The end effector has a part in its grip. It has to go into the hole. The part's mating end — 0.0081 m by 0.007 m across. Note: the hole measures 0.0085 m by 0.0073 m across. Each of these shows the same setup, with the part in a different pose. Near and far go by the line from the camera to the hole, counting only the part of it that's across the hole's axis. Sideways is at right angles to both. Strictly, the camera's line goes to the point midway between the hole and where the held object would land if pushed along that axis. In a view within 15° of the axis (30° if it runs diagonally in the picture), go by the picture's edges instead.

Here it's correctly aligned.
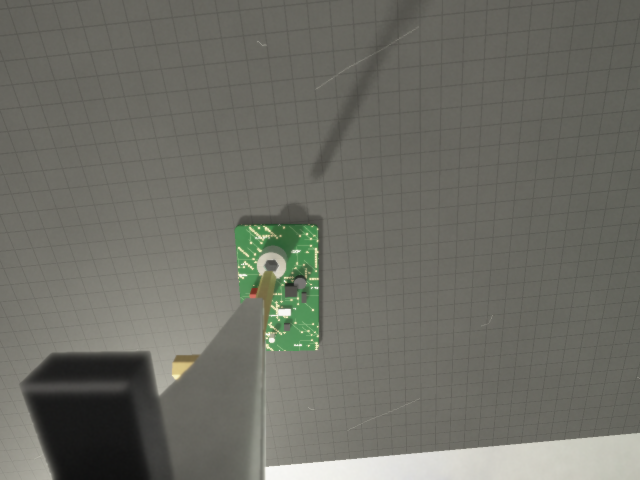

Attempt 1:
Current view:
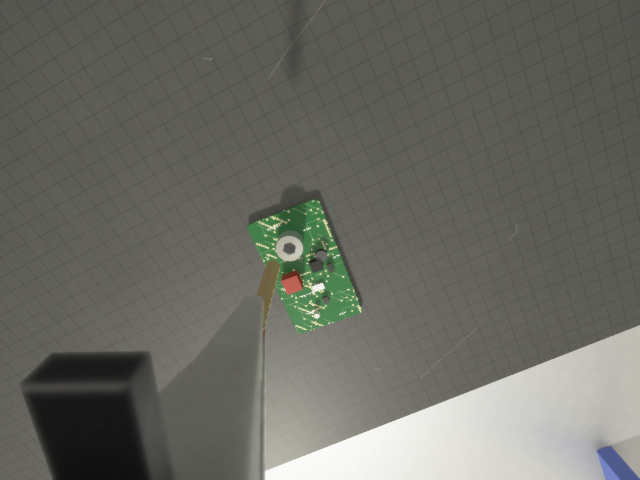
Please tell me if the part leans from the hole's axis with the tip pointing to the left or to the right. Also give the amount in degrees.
2.2° right
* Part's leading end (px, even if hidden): [273, 265]

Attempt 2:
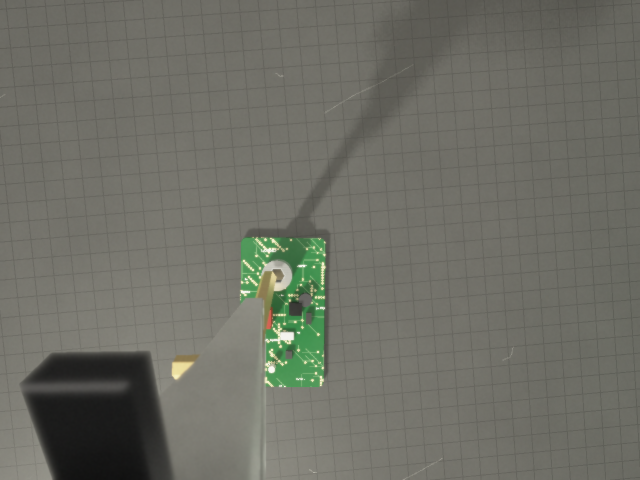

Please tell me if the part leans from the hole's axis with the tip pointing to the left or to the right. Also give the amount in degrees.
0.0°
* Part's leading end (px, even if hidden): [268, 276]

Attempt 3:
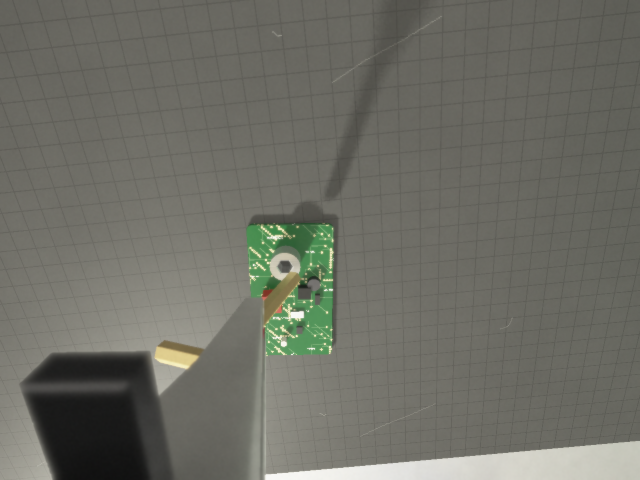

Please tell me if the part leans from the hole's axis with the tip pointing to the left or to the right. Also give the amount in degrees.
18.8° right
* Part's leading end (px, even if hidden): [294, 277]

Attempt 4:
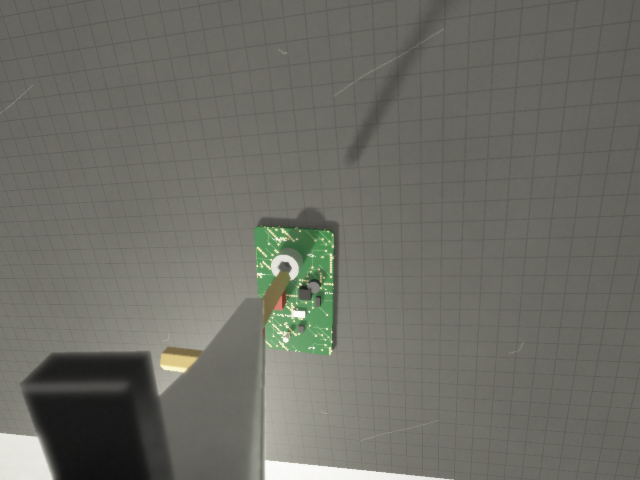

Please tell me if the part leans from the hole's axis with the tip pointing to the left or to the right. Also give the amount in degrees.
0.8° left
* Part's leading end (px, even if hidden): [284, 277]

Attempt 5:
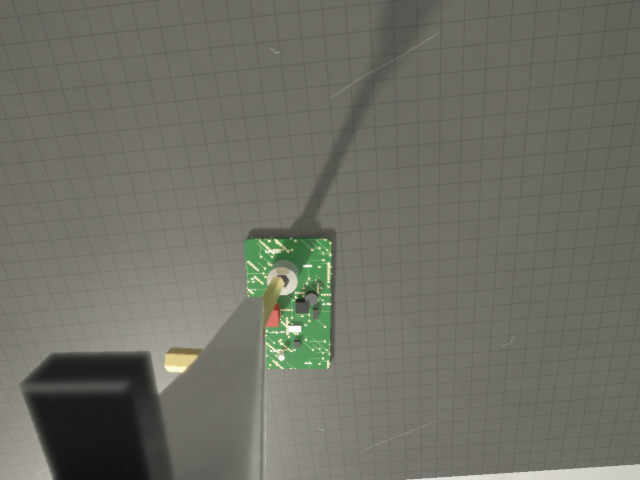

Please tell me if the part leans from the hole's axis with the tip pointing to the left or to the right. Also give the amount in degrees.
5.0° right
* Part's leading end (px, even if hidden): [277, 282]

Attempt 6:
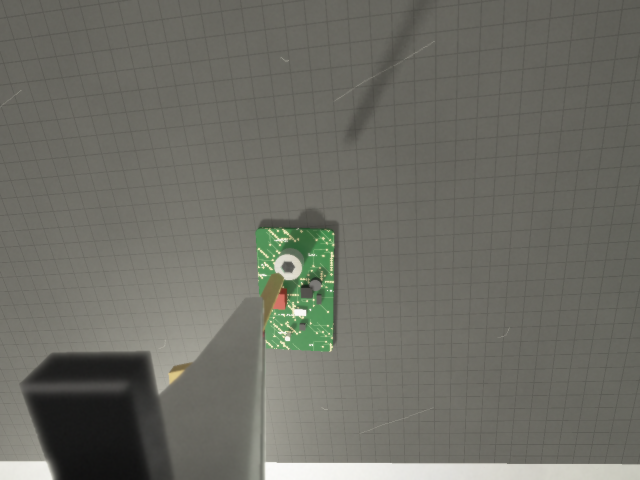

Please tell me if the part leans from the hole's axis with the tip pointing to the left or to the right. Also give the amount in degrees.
0.0°
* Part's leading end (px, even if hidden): [277, 278]

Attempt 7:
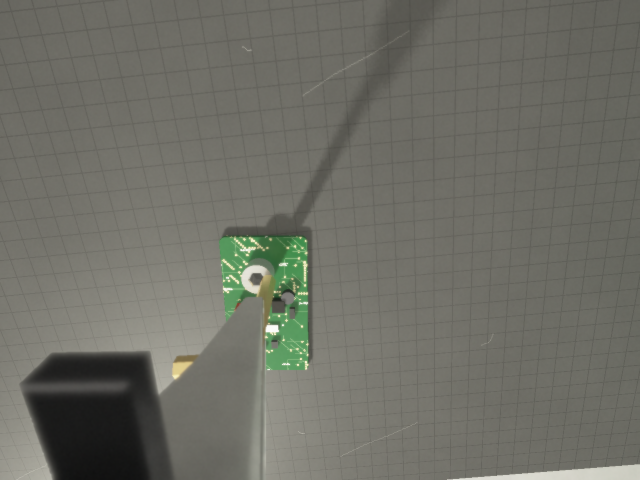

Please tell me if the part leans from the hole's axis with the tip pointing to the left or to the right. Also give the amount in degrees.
1.2° left
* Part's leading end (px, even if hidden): [268, 280]
